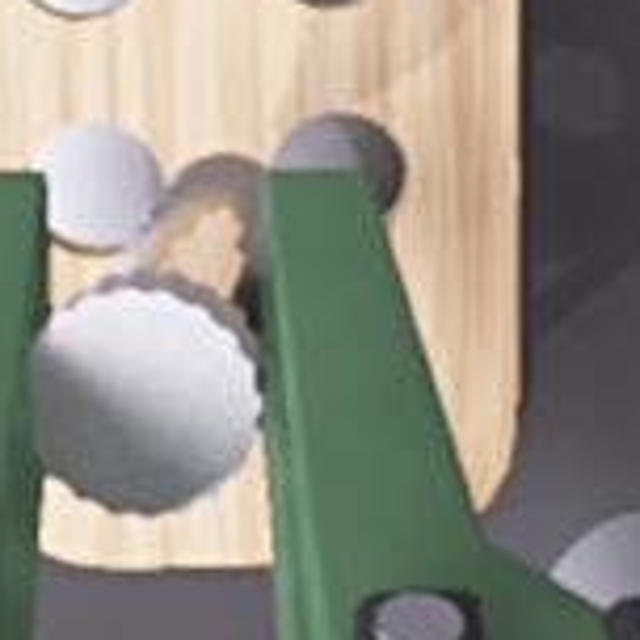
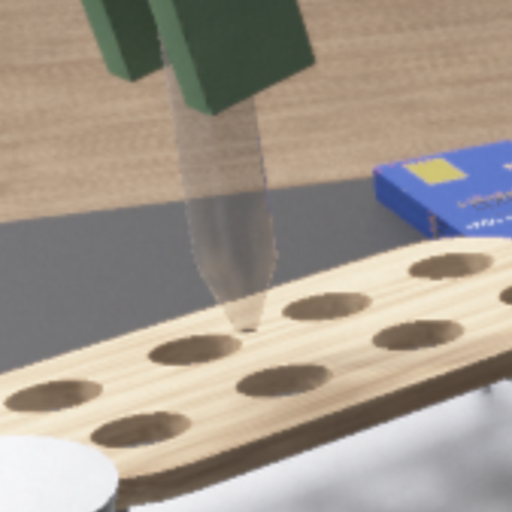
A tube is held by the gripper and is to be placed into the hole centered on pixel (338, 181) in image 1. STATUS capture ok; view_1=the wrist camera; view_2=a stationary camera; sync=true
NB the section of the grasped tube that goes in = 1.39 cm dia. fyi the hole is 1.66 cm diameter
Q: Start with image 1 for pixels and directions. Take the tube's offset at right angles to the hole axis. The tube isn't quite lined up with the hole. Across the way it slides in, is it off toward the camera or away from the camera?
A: toward

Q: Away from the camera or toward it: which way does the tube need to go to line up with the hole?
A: away

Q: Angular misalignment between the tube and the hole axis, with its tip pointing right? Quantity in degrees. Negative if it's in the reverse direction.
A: 4

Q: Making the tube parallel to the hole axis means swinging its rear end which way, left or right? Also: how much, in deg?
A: 4° right

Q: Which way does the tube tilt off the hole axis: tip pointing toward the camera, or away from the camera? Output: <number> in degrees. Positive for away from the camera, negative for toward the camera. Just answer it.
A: 4

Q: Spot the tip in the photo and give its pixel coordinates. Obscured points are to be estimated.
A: (237, 190)

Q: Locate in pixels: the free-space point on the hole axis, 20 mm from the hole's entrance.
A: (346, 234)

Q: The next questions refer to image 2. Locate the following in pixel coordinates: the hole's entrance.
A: (284, 380)

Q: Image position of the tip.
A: (247, 331)

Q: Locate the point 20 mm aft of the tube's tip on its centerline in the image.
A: (229, 216)

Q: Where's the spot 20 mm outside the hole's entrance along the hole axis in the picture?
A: (265, 268)

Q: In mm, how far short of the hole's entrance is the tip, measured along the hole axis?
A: 6.3 mm

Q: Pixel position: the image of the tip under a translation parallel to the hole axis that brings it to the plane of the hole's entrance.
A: (253, 365)

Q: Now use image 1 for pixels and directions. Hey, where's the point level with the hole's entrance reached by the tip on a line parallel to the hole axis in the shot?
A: (238, 175)
